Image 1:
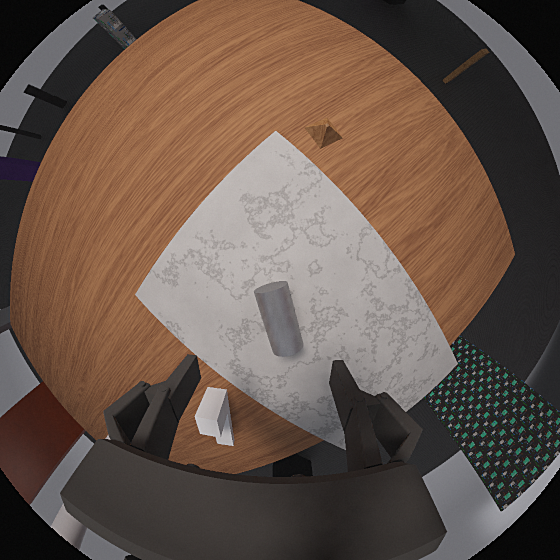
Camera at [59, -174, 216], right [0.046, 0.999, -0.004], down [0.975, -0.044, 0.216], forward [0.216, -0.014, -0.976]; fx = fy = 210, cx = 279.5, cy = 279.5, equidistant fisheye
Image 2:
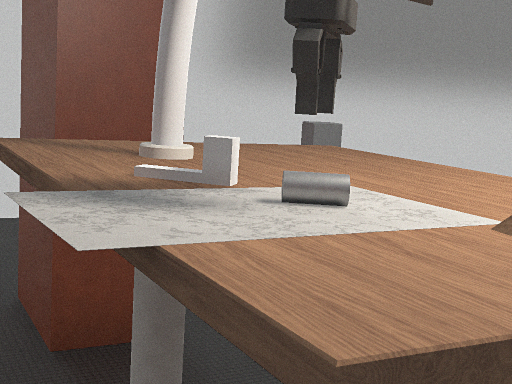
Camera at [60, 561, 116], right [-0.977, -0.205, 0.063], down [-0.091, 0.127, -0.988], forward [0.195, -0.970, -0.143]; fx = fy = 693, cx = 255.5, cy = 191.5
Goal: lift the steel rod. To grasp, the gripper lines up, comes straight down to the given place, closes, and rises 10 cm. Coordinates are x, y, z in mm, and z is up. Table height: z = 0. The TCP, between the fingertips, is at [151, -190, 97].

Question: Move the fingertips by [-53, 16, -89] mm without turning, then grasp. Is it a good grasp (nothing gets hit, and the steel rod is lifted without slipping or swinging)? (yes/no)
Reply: no

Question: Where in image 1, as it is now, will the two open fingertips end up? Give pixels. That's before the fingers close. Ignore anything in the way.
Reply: [236, 272] and [328, 274]

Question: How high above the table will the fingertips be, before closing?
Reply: 8 mm

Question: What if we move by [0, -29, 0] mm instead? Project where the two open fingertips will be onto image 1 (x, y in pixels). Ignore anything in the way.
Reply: [165, 364] and [289, 375]

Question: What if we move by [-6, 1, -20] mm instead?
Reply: [207, 347] and [327, 351]

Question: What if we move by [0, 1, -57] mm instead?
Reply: [220, 332] and [319, 335]

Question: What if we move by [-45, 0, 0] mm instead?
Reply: [186, 310] and [334, 314]
